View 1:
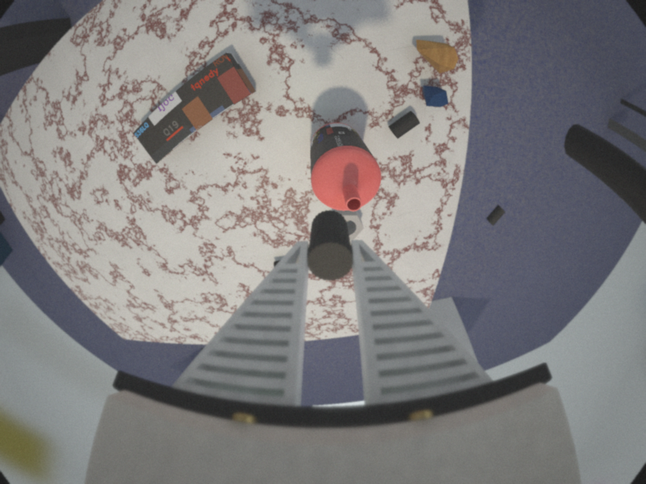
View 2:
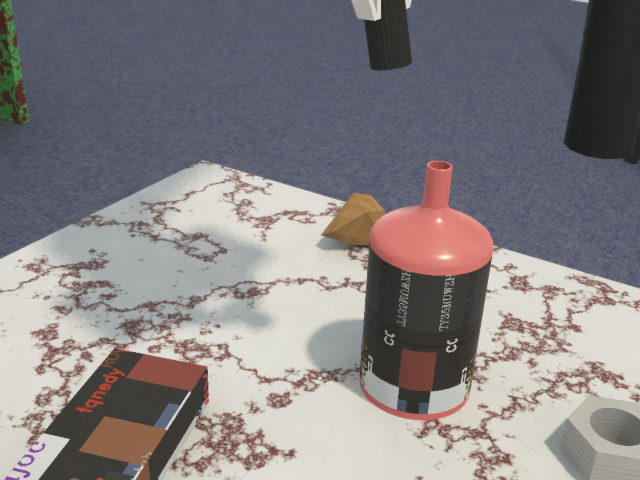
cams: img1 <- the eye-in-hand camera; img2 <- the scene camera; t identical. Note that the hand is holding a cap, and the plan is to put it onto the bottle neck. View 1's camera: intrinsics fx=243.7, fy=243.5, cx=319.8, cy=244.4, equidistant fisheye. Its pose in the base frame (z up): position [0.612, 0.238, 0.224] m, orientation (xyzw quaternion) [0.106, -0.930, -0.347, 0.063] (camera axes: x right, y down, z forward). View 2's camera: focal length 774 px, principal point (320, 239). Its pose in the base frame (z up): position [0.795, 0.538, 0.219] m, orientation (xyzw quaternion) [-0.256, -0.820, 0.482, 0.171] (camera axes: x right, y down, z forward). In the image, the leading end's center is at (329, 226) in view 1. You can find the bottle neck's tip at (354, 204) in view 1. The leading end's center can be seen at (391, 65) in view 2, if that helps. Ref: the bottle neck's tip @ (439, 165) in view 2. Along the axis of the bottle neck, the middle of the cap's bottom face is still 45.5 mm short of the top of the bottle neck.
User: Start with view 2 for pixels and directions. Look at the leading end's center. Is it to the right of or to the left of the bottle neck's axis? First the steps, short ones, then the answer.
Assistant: Leading end at (391, 65), bottle neck at (439, 165)
Gap along the axis ≈ 45.5 mm
Pushed straight on, it lands at (383, 168)
Its miss has a component of 56.2 px left
Scale that way ≈ 2.29 px/mm
Offset = 56.2 / 2.29 = 24.5 mm
=> left
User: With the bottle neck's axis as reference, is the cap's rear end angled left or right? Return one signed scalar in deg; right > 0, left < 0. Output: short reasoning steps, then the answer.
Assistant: Leading end at (391, 65)
20 mm back along its center line: (385, 15)
If it were straight, that would be at (395, 15)
The difference has a component of 10.1 px left
At about 2.52 px/mm, that's 10.1 / 2.52 = 4.0 mm
Its rear end leans asin(4.0 / 20) = 12° that way, so its leading end points right
=> -12
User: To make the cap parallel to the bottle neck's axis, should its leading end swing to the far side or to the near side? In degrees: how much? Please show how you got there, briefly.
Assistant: Leading end at (391, 65)
20 mm back along its center line: (385, 15)
If it were straight, that would be at (395, 15)
The difference has a component of 0.6 px to the far side
At about 0.57 px/mm, that's 0.6 / 0.57 = 1.1 mm
Its rear end leans asin(1.1 / 20) = 3° that way, so its leading end points to the near side
=> far side, 3°
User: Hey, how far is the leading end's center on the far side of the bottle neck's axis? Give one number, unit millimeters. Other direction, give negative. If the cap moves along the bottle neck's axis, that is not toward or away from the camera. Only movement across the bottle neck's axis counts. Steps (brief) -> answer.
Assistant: View 2: leading end at (391, 65), bottle neck at (439, 165)
View 1: leading end at (329, 226), bottle neck at (354, 204)
Let g be the gap along the axis, d the offset away from view 2's camera, and s the offset to the right in view 2
s ≈ -24.6 mm
In view 2 it looks 38.4 mm out along the axis: 0.92 g + 0.38 d + 0.01 s = 38.4
In view 1 it looks -14.2 mm across the axis (right is positive): 0.97 d + 0.24 s = -14.2
Solving: g = 45.5 mm, d = -8.6 mm
=> -8.6
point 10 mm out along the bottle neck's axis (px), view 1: (356, 212)
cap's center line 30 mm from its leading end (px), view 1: (330, 261)
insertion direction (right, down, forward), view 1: [-0.04, -0.66, 0.75]
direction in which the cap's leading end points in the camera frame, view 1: [0.02, -0.50, 0.87]
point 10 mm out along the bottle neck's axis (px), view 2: (442, 144)
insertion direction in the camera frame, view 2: [-0.03, 0.88, 0.48]
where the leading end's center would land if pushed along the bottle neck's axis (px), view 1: (323, 183)
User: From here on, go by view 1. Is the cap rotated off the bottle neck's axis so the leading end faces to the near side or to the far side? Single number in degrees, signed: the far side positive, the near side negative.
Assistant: 12
